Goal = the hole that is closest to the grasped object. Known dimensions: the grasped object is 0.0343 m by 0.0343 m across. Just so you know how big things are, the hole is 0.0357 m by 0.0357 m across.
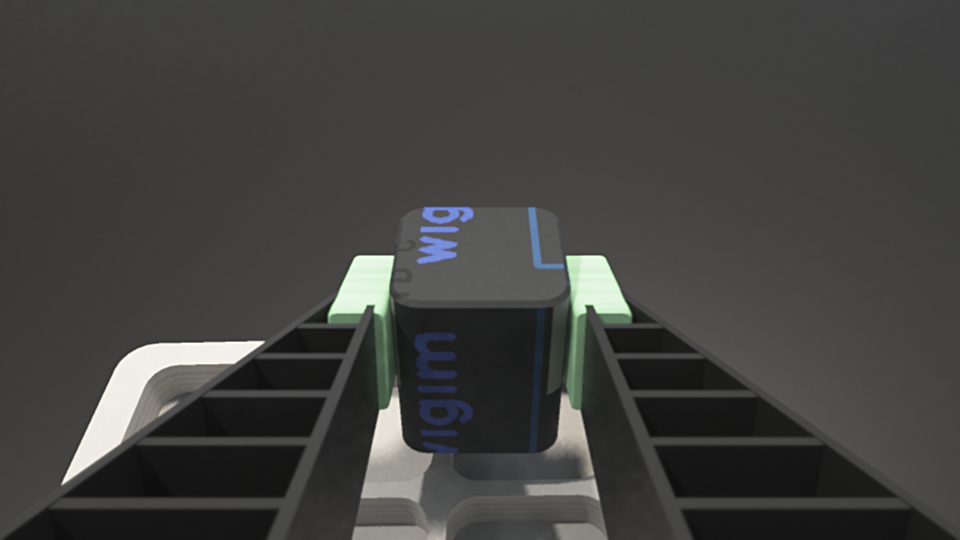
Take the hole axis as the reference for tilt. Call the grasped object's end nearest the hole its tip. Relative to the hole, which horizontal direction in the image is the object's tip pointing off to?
Left
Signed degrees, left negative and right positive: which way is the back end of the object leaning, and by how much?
+2°
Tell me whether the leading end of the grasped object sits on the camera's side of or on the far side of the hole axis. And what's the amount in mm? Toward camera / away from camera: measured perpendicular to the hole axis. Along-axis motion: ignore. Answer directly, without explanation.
camera's side, 1 mm
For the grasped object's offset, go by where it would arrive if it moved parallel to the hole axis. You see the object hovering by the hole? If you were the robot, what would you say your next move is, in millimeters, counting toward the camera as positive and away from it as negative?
-1 mm
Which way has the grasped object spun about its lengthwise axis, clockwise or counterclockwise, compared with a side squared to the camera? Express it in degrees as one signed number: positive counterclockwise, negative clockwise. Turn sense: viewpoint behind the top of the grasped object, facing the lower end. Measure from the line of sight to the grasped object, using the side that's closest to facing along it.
0
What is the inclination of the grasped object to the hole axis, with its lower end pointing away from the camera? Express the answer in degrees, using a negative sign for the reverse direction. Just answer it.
-7
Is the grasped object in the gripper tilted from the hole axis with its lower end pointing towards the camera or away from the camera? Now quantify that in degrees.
towards, 7°
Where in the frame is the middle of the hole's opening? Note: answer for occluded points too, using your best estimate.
[525, 414]
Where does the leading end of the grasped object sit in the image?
[480, 398]
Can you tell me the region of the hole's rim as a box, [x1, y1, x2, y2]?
[448, 355, 608, 481]
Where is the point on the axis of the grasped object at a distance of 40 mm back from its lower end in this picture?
[480, 257]
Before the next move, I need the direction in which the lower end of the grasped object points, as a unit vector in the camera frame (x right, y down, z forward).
[0.00, 0.81, 0.59]
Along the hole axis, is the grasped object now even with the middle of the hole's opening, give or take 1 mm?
no
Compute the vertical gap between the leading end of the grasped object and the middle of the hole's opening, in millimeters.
9 mm
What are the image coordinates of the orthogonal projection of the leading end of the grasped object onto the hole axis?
[524, 391]
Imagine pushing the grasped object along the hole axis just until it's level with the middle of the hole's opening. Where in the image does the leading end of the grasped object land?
[481, 420]
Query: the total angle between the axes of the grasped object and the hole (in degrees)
7°
